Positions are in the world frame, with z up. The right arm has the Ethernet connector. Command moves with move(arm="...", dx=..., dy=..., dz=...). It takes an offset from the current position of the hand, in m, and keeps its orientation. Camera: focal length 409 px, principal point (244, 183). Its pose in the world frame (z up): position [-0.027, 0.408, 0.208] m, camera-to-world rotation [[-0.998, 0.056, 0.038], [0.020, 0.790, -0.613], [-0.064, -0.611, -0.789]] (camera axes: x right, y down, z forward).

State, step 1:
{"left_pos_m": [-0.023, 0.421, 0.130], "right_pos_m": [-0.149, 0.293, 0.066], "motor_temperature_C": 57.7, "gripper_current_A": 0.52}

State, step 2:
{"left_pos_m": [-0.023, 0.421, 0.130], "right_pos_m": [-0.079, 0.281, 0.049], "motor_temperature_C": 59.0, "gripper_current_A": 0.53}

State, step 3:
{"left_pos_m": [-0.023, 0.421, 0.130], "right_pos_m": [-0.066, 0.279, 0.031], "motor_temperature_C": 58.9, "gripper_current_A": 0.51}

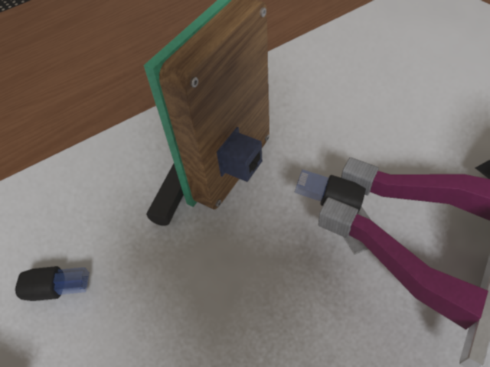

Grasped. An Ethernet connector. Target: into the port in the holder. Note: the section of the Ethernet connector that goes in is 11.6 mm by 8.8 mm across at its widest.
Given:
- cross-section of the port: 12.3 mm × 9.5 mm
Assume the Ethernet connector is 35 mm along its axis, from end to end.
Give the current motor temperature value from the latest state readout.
58.9 C
